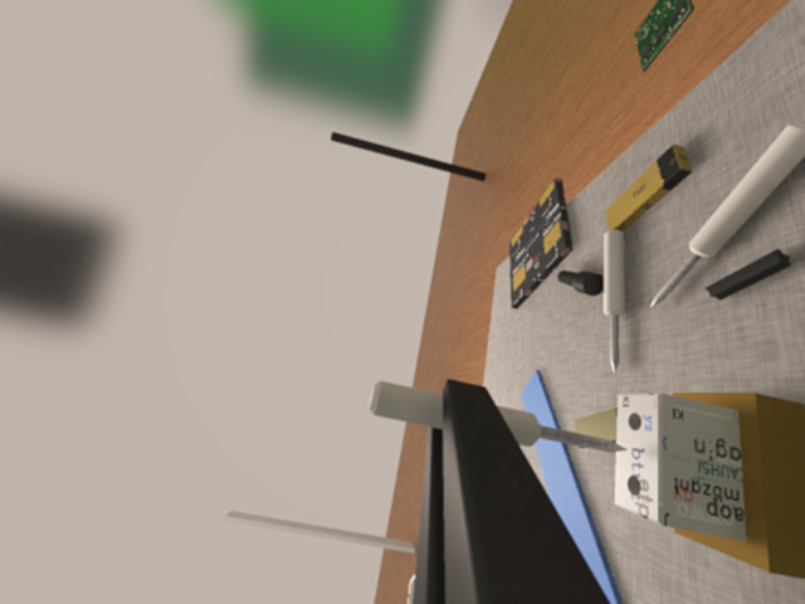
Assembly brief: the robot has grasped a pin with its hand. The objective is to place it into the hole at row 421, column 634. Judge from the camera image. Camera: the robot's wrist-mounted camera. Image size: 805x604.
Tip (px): [626, 449]
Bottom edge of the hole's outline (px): [634, 430]
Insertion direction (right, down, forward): [0.97, 0.23, 0.09]
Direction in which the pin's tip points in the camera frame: [0.97, 0.23, 0.09]
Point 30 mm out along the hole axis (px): [563, 406]
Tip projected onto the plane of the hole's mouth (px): [633, 451]
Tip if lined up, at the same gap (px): [628, 420]

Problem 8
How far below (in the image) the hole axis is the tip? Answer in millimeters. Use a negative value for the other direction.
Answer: 10.9

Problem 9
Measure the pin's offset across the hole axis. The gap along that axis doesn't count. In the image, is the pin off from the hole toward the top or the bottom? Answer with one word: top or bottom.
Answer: bottom

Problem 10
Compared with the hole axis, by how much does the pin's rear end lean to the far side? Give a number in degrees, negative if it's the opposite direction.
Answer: 0
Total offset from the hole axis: 10.9 mm
